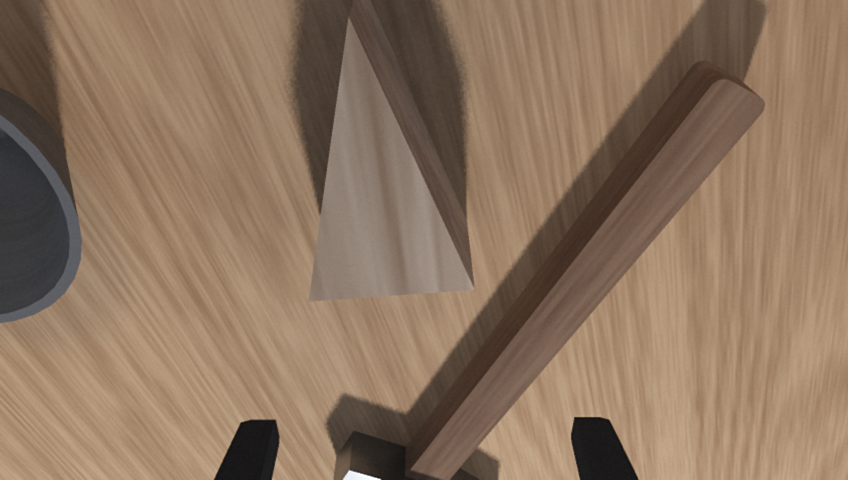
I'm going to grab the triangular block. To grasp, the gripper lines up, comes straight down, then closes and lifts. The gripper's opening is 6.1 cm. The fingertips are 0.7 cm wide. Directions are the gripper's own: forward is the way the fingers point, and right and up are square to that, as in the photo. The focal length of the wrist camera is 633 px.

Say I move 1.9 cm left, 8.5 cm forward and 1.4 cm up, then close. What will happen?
It's held firmly, and lifts cleanly.

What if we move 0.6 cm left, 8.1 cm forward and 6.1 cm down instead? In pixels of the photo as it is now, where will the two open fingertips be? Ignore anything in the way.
(323, 358) and (490, 357)

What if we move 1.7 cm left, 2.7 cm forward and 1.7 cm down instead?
(238, 387) and (475, 385)

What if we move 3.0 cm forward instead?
(300, 329) and (548, 327)

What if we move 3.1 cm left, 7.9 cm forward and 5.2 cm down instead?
(253, 344) and (424, 343)

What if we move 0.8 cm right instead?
(315, 428) and (609, 426)
